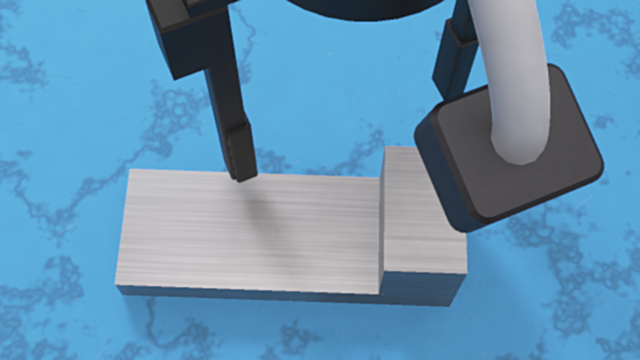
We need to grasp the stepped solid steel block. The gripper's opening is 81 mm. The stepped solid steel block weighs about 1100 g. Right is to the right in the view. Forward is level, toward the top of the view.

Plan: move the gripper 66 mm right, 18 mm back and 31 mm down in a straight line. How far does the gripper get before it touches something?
About 28 mm
